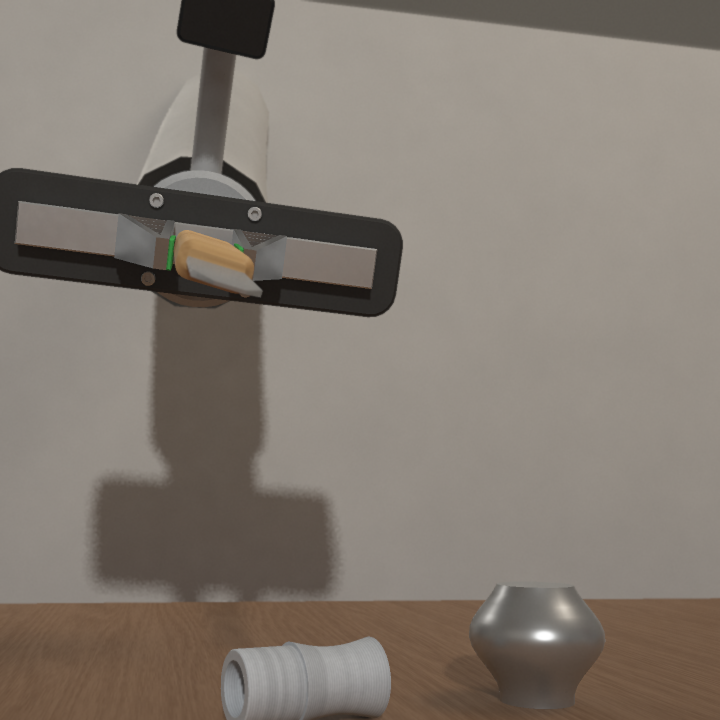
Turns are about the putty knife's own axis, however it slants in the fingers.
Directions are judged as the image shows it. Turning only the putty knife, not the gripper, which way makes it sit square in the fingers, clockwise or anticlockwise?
anticlockwise
